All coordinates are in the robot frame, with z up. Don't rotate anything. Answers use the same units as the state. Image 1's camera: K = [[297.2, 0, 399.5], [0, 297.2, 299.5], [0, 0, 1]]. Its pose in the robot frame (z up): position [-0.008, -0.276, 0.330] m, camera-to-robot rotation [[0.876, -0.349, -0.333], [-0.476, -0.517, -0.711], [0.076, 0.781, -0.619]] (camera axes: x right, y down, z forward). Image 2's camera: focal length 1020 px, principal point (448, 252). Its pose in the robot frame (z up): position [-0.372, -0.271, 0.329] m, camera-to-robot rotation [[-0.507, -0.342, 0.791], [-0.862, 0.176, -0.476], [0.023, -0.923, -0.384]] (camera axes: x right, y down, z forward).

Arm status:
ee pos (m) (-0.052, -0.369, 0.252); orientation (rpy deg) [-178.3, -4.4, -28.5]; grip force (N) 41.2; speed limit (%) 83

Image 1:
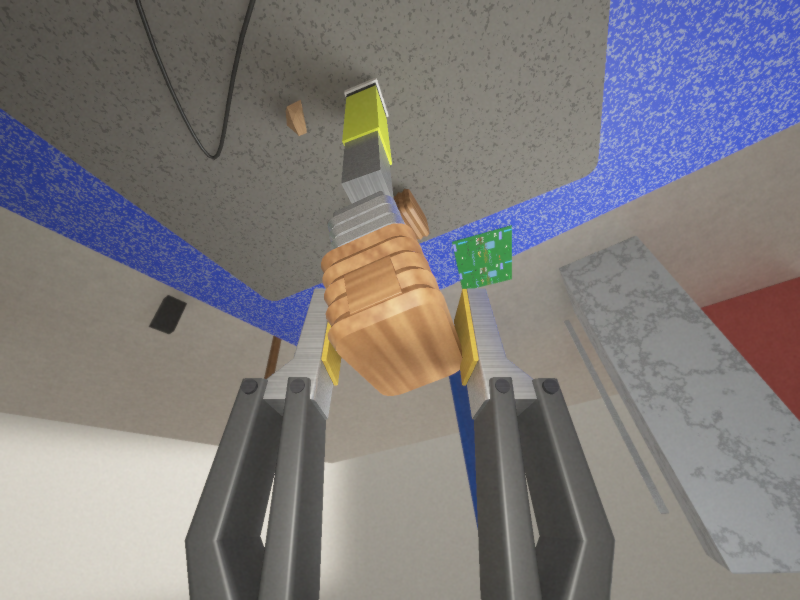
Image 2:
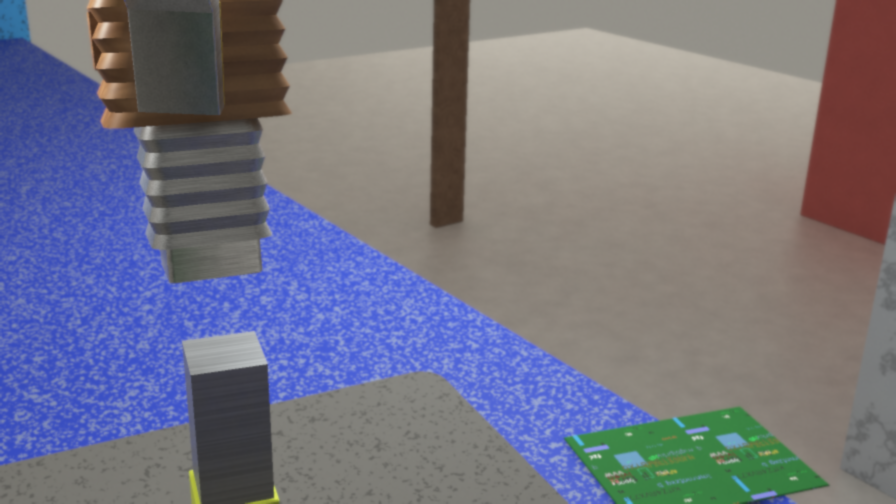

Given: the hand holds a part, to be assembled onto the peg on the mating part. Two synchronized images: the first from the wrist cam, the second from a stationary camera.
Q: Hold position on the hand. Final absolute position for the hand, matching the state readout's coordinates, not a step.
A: (-0.052, -0.369, 0.252)

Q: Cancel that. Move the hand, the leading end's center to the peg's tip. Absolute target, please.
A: (-0.053, -0.371, 0.220)

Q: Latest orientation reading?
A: [-178.3, -4.4, -28.5]
